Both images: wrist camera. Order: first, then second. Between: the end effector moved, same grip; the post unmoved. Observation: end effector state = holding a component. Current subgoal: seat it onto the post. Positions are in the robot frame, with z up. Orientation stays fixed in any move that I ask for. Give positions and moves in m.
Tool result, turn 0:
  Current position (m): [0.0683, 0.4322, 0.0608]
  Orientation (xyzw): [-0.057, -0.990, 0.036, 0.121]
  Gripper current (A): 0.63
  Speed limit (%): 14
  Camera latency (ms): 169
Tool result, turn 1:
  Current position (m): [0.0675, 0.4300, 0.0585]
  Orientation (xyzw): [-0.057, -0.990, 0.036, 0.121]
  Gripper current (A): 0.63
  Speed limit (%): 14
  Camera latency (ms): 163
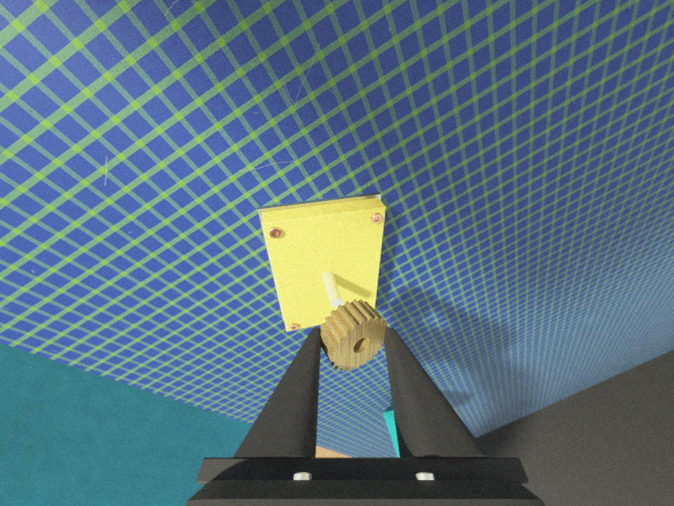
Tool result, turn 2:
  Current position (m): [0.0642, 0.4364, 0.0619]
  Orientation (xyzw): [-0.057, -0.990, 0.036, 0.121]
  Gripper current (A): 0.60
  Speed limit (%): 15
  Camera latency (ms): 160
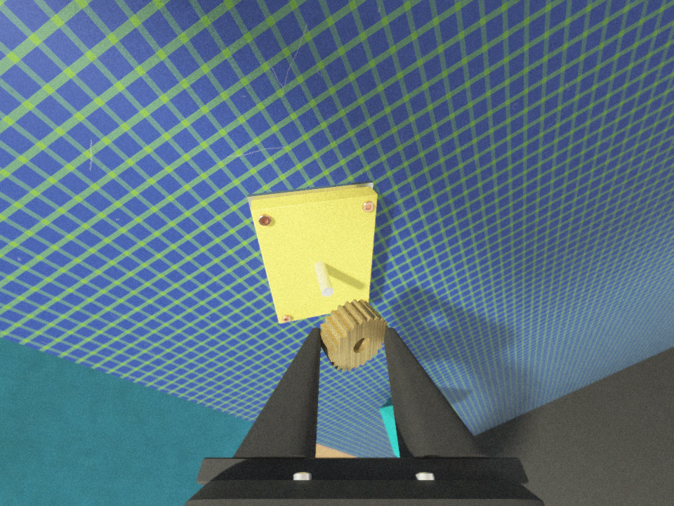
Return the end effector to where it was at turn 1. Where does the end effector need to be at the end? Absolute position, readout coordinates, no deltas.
[0.0675, 0.4300, 0.0585]
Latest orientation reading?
[-0.057, -0.990, 0.036, 0.121]
